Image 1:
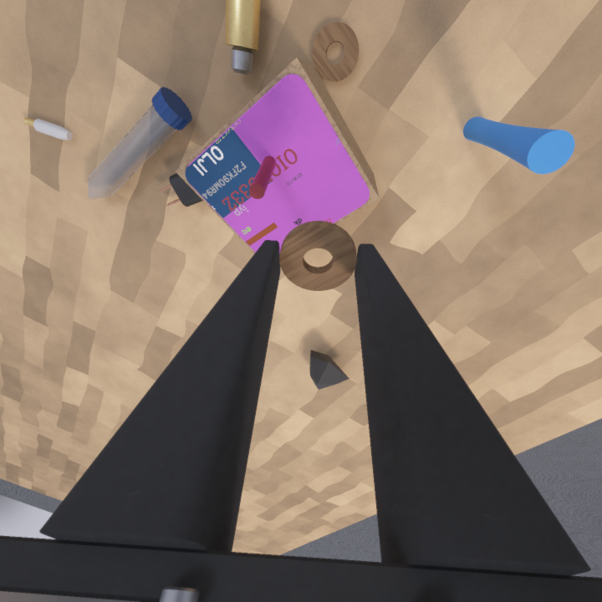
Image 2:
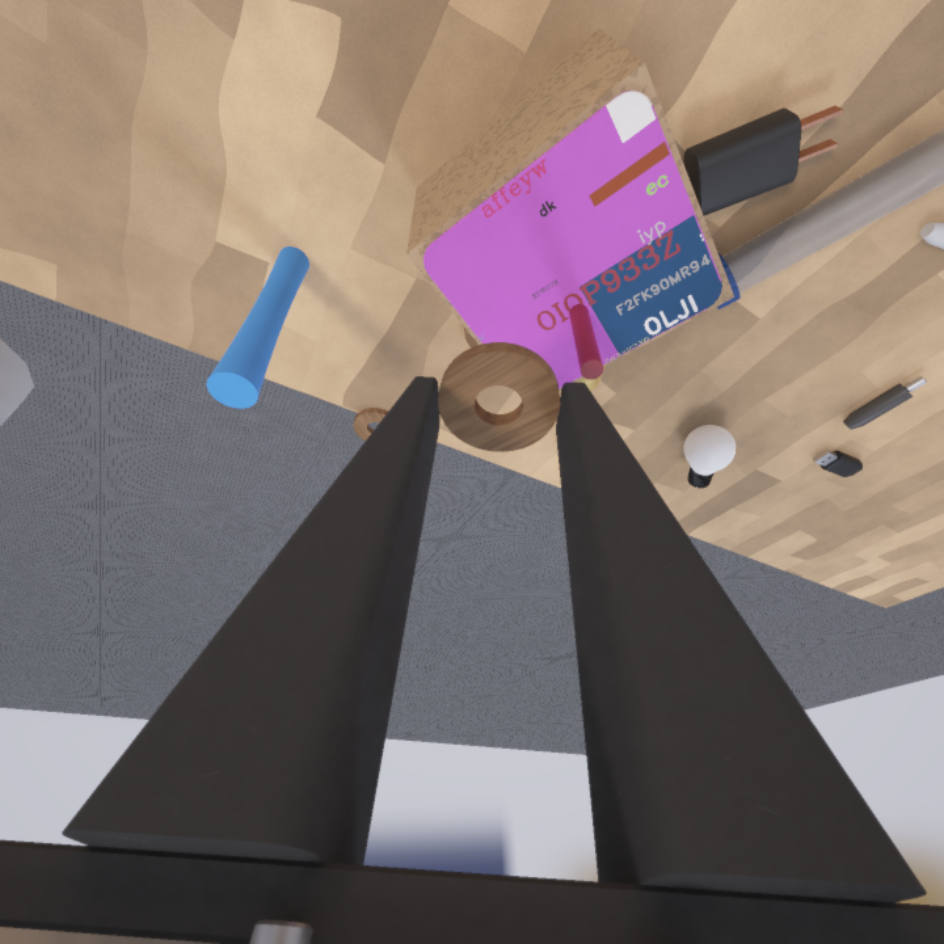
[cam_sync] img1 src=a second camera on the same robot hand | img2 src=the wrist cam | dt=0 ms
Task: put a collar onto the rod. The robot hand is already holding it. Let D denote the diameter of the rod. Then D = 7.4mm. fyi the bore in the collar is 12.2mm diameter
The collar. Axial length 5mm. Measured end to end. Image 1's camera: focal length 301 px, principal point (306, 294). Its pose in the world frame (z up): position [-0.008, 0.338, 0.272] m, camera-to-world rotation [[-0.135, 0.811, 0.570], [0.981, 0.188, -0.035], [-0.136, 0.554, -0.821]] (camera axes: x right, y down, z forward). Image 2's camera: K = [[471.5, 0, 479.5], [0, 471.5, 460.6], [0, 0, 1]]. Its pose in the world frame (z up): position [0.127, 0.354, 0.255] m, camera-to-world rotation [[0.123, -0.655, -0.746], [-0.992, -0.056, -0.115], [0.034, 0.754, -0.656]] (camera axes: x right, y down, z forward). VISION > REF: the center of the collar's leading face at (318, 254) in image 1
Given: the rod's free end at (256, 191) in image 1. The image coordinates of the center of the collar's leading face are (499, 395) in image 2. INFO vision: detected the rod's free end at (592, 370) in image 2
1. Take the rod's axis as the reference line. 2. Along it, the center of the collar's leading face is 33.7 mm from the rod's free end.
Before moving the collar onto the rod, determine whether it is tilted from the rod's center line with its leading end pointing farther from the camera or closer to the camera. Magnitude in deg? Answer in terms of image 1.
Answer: 0°
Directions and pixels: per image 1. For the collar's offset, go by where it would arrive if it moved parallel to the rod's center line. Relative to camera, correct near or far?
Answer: Near
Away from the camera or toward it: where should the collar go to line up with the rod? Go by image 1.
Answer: Toward it
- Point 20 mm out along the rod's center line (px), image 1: (248, 210)
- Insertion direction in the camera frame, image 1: [0.05, -0.65, 0.76]
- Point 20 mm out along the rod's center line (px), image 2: (600, 405)
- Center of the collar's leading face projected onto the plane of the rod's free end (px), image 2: (501, 333)
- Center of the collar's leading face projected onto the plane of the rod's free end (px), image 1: (319, 216)
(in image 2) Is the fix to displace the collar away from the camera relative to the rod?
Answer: Yes
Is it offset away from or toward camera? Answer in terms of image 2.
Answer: Toward
